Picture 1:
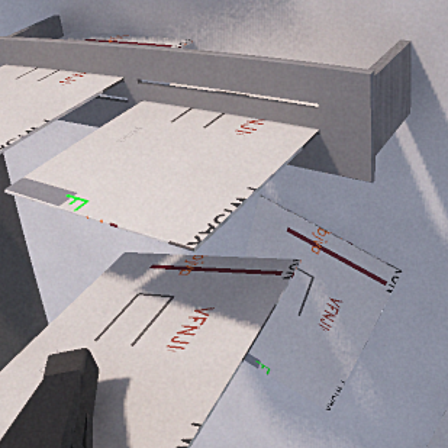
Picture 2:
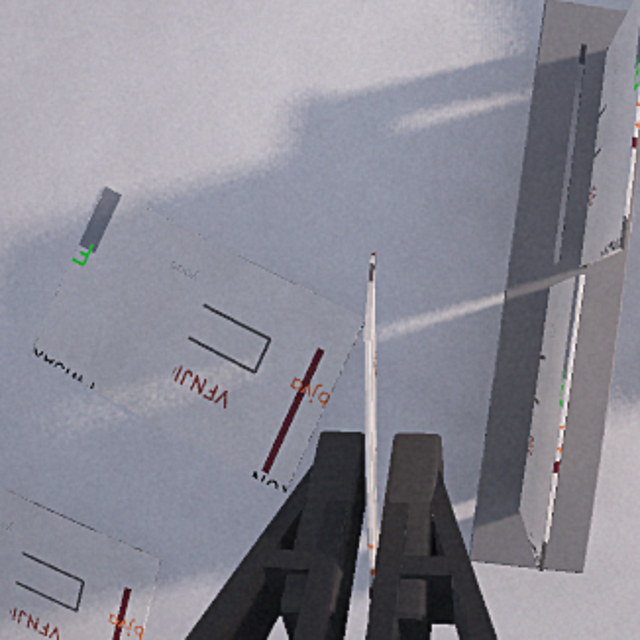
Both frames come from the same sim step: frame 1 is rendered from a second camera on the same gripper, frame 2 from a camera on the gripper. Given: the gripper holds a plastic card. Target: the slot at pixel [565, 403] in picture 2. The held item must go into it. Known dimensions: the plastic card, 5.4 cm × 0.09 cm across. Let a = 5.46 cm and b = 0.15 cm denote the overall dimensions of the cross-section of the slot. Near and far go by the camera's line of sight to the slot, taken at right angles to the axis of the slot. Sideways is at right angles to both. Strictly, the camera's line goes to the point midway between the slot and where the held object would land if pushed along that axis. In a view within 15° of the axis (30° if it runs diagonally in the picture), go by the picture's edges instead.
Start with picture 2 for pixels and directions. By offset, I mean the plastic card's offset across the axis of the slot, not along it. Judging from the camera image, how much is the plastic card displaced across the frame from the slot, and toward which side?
43.7 mm toward the left
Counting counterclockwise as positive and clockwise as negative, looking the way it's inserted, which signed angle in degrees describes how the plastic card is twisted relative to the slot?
8°
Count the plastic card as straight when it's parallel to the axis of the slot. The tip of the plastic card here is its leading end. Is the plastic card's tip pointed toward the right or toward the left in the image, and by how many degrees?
Toward the left, 5°
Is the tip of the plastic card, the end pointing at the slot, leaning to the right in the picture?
No
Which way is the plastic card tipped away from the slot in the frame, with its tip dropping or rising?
rising
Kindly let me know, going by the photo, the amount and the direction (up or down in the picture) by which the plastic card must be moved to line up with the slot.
Down, 8.3 mm
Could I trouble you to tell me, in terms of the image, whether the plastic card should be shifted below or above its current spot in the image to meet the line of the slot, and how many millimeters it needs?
Below, 8.3 mm
